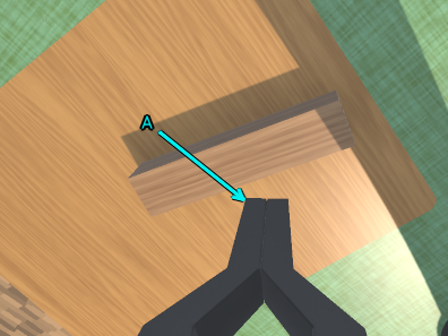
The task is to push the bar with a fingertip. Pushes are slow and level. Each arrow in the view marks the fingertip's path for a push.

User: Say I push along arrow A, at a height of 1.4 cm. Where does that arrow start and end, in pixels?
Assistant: From (160, 132) to (243, 199)

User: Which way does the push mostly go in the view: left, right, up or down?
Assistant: right

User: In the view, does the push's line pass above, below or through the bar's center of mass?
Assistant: Below it

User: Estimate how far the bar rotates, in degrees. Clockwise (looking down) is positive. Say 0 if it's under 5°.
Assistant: -45
